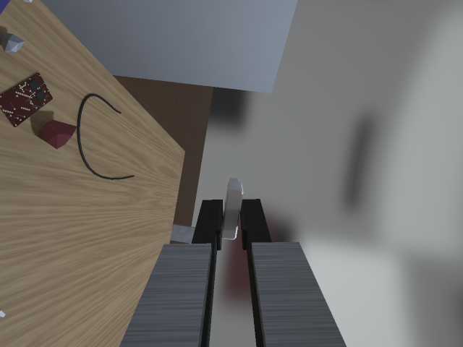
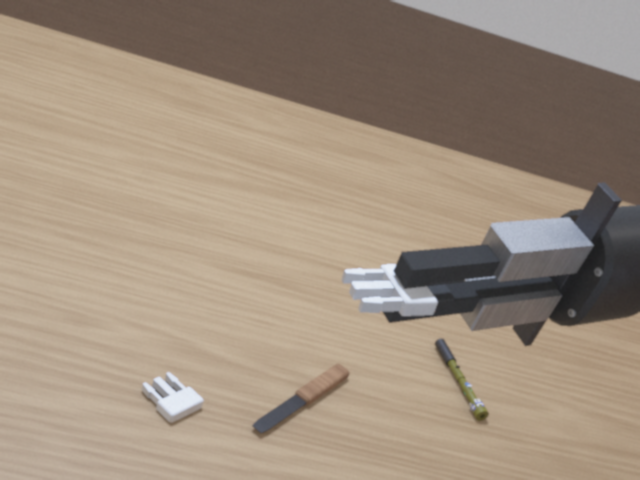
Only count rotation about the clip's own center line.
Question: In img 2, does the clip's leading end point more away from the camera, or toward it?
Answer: toward

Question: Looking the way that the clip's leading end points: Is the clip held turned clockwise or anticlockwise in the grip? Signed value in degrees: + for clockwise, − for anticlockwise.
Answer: 9

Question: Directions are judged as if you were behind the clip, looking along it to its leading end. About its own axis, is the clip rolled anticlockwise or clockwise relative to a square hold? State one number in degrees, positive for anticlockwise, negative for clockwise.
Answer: -9

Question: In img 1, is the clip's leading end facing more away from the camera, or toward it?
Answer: away
